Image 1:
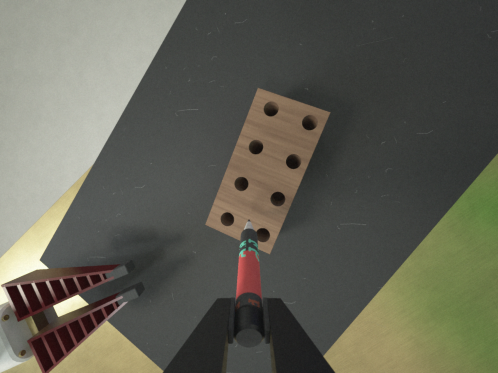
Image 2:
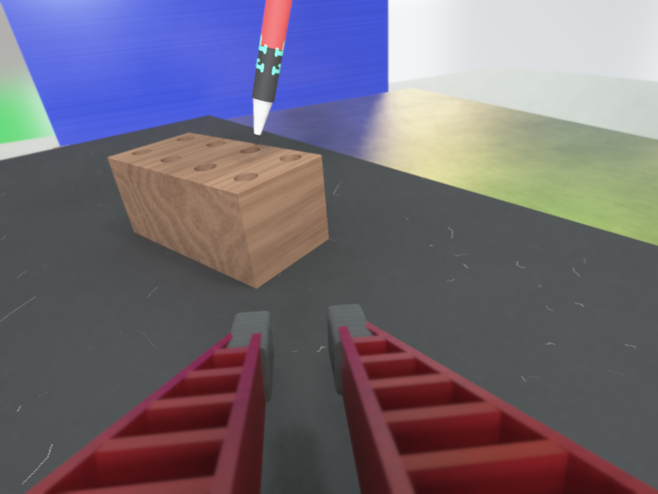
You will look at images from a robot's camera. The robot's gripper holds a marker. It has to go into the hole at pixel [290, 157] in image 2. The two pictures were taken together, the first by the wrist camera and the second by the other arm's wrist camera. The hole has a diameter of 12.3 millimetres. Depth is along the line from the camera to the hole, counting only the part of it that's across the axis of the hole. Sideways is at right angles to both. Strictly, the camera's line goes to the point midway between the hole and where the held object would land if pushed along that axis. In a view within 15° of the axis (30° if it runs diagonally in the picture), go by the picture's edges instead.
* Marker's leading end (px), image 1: (249, 219)
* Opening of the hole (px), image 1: (262, 235)
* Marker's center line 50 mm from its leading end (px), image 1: (249, 261)
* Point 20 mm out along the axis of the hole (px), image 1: (260, 242)
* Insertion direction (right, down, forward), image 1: [0.16, -0.04, 0.99]
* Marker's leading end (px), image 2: (255, 144)
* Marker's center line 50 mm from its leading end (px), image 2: (272, 43)
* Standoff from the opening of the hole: 10.4 mm
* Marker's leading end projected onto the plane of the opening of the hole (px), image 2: (258, 163)
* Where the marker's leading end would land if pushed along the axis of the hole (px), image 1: (251, 217)
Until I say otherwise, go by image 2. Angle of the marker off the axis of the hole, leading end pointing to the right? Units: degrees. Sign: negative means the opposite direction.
-18
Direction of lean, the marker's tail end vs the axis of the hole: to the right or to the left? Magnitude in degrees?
Right, 18 degrees
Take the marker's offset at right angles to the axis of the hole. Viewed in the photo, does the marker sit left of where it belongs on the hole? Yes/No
Yes
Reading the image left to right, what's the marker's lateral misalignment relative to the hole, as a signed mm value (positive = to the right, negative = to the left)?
-17.7 mm
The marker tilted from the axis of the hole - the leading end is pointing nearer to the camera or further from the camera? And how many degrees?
Nearer, 1 degree
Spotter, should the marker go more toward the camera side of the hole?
No
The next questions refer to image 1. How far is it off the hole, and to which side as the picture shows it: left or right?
15.8 mm to the left
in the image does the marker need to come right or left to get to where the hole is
right
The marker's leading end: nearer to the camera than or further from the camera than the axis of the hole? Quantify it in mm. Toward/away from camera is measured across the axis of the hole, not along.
Nearer, 8.3 mm
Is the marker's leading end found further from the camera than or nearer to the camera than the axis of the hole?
Nearer
